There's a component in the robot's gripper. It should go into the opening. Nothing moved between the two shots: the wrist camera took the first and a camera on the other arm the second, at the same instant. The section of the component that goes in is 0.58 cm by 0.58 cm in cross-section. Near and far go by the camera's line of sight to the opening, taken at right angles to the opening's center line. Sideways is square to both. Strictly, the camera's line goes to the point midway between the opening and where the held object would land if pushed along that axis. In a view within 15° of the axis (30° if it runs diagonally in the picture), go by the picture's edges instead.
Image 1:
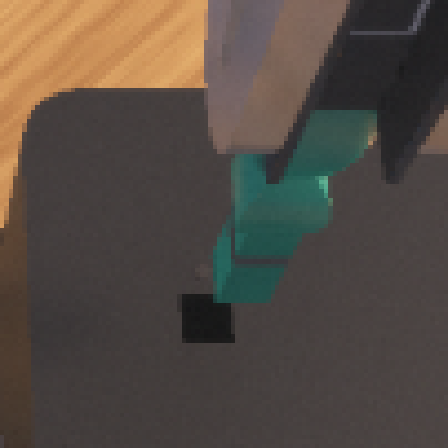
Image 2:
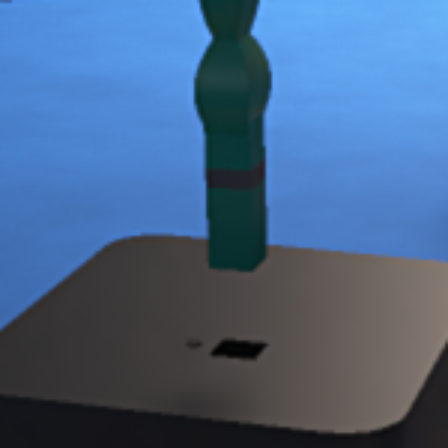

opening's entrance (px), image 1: [206, 318]
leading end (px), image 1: [239, 280]
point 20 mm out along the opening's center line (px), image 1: [240, 253]
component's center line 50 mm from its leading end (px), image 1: [344, 53]
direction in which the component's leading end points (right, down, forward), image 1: [0.00, 0.43, 0.90]
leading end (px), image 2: [238, 263]
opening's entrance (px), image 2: [238, 349]
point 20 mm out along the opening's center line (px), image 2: [239, 195]
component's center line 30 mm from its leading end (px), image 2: [231, 26]
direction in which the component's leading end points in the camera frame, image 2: [-0.01, 0.96, 0.27]
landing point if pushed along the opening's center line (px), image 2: [238, 343]
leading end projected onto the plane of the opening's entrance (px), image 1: [221, 313]
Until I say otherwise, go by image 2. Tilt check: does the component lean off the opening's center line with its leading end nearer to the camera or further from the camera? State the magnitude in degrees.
0.0°
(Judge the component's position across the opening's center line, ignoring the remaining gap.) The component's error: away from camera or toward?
Away from the camera.
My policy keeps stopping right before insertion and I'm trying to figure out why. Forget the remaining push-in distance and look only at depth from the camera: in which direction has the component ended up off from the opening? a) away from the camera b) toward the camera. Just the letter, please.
a
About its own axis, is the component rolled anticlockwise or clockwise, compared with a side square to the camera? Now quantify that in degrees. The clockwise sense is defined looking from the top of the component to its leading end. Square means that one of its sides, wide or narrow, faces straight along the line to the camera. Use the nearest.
Hard to tell from this view: somewhere between 36.0° clockwise and 6.0° clockwise. I'd look again from closer, or from another side.
